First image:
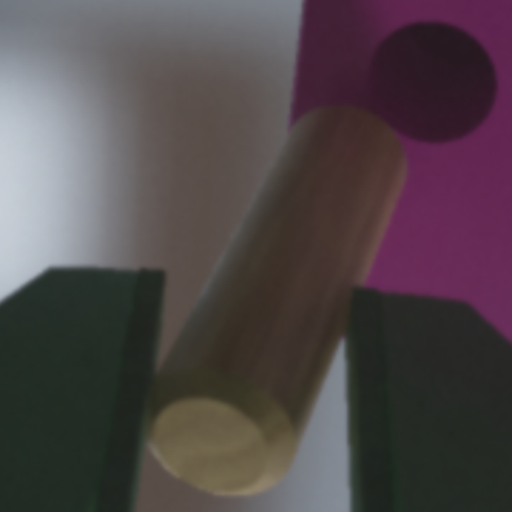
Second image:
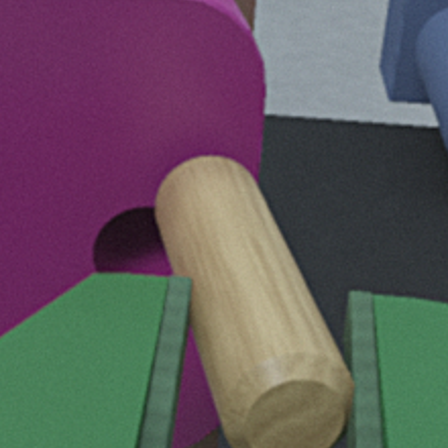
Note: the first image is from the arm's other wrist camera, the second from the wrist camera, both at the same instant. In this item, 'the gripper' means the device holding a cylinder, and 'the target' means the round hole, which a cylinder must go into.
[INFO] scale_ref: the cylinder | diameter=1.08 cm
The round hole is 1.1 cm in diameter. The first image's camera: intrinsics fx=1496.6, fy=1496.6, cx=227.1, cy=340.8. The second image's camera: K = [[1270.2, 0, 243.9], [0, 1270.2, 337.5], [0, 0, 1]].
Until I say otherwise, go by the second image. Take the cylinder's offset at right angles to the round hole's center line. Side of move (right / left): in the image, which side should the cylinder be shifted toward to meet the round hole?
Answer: Left

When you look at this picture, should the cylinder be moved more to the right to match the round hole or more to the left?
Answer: left

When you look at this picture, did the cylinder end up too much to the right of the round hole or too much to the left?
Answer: right

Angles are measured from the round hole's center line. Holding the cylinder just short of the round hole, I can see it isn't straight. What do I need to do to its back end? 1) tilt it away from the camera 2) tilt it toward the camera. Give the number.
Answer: 1

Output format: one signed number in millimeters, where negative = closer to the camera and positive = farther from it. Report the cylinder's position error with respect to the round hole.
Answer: -4.9

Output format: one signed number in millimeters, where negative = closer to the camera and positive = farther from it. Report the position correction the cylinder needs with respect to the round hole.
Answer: 4.9

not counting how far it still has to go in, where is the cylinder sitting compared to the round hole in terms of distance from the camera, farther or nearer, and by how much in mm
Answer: nearer, 4.9 mm
